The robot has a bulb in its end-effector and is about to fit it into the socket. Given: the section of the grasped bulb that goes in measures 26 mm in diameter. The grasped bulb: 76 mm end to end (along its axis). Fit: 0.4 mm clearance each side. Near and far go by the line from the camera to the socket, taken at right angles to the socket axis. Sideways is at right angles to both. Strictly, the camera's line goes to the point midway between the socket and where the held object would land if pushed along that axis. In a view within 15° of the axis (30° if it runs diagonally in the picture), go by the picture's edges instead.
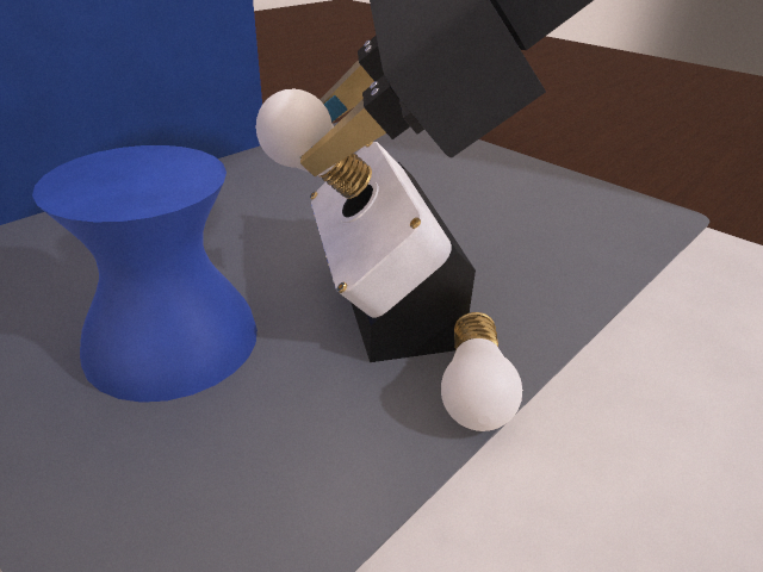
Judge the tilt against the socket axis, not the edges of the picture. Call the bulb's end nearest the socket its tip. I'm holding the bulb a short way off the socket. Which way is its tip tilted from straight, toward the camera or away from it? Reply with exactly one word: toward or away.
away
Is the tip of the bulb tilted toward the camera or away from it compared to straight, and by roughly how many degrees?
Away from the camera, 2°
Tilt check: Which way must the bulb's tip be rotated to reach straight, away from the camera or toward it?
The tip must be rotated 2° toward the camera.
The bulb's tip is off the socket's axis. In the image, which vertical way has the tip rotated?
Up
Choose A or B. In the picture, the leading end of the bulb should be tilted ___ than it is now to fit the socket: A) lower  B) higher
A
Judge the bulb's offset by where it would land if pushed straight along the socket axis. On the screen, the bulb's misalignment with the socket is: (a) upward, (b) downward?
(a) upward
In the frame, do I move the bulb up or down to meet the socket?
down
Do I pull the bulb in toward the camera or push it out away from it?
Push it out away from the camera, 3.7 mm.
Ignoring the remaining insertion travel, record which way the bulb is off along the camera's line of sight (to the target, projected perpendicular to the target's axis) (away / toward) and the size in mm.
Toward, 3.7 mm
